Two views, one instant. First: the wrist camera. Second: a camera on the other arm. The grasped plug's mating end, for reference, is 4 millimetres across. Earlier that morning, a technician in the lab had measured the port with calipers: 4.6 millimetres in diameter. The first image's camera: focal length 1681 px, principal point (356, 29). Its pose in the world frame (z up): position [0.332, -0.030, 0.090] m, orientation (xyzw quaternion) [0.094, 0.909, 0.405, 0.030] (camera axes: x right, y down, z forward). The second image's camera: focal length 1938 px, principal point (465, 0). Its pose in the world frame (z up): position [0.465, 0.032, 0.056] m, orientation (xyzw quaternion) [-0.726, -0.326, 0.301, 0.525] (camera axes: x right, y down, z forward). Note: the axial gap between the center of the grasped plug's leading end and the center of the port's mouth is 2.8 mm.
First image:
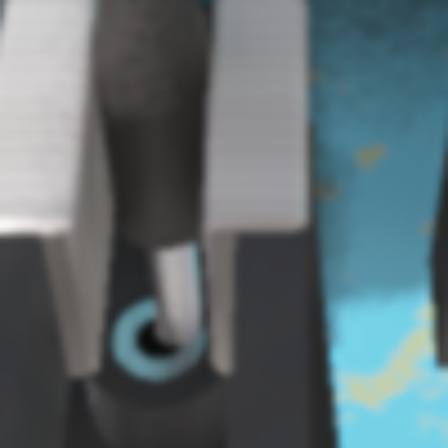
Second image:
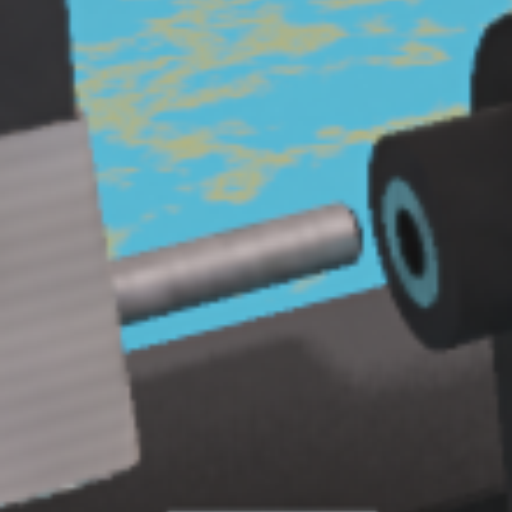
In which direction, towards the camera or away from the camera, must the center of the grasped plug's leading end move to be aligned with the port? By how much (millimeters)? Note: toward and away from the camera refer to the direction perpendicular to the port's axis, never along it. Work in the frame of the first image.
1.1 mm away
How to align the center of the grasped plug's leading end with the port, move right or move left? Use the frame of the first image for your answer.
left
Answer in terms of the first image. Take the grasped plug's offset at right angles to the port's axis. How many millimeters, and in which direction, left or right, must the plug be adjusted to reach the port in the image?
1.9 mm, left
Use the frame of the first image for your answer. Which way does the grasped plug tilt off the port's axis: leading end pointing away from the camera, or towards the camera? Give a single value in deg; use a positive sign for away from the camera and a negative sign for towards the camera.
0
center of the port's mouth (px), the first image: (159, 338)
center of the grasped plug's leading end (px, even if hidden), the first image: (180, 329)
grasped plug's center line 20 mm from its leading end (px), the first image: (165, 191)
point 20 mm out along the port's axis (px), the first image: (142, 204)
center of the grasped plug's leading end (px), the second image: (355, 230)
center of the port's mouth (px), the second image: (411, 242)
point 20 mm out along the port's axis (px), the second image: (94, 327)
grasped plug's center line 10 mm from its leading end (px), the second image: (201, 271)
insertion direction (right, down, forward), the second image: [0.90, -0.20, 0.39]
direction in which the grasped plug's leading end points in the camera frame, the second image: [0.90, -0.20, 0.39]
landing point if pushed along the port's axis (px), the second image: (396, 220)
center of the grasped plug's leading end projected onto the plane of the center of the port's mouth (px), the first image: (182, 346)
